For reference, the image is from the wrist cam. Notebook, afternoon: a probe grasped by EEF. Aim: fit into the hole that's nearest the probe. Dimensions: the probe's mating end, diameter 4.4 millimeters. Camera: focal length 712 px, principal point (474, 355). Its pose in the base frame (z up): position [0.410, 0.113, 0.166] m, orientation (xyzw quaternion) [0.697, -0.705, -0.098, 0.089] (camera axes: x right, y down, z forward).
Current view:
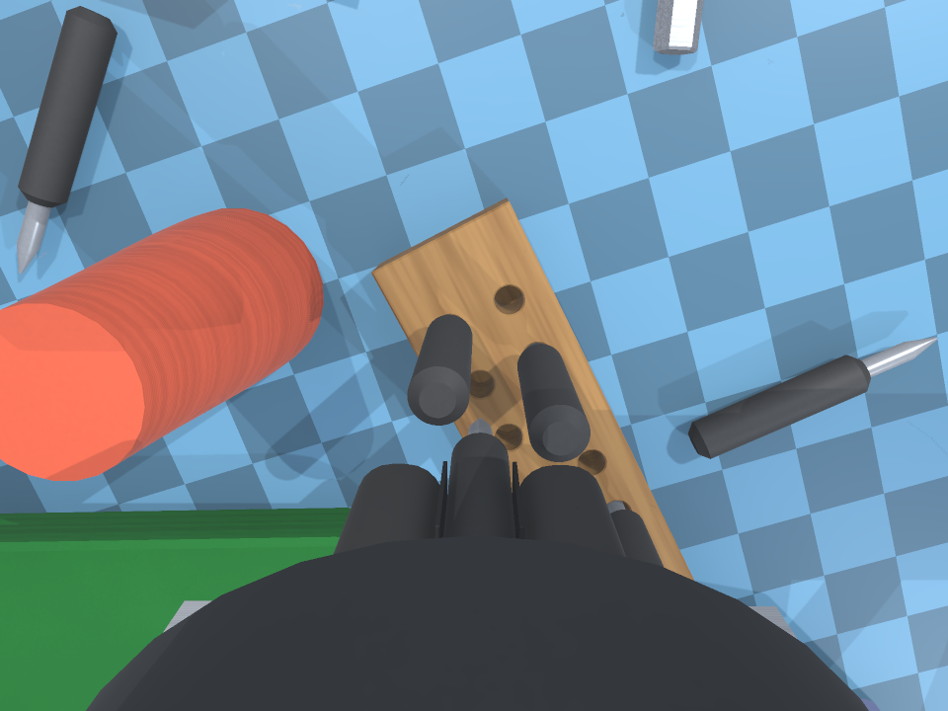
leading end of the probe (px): (480, 419)
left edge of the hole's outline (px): (465, 384)
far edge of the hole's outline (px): (480, 398)
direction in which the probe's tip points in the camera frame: [0.01, -0.26, 0.96]
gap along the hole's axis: 1.96 cm
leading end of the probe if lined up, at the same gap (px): (480, 415)
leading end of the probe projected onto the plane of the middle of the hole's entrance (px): (480, 388)
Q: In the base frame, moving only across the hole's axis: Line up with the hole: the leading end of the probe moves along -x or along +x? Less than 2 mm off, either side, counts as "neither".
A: neither
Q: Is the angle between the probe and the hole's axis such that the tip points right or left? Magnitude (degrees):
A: 0 degrees
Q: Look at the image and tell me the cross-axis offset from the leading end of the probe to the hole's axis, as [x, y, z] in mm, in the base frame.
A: [0.9, 0.0, 0.0]
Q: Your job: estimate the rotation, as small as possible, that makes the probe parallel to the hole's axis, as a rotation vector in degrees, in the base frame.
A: [0, 0, 0]
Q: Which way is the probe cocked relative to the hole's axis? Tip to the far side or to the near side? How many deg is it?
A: 0 degrees
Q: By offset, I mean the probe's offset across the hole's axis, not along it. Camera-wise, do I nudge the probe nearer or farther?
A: nearer
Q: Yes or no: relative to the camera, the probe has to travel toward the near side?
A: Yes
